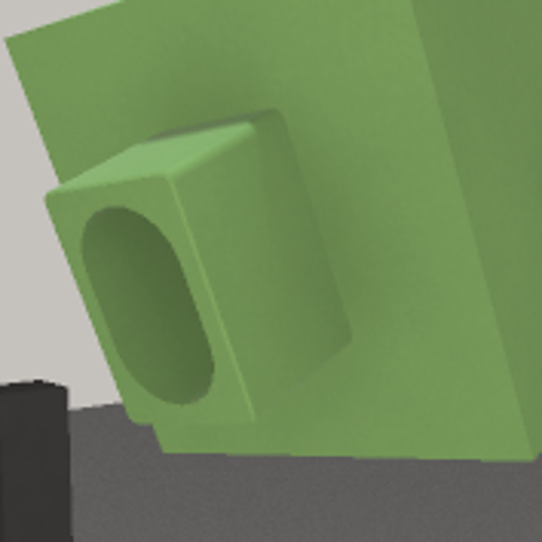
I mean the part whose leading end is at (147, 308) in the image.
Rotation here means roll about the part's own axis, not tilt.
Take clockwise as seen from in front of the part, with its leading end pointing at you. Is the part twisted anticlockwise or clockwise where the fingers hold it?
anticlockwise
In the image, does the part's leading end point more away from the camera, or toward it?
toward
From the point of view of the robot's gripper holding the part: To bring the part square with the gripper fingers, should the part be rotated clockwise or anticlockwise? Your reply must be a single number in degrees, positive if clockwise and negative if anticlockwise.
-15
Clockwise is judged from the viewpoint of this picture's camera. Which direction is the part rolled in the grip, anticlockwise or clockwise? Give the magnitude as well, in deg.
15° anticlockwise
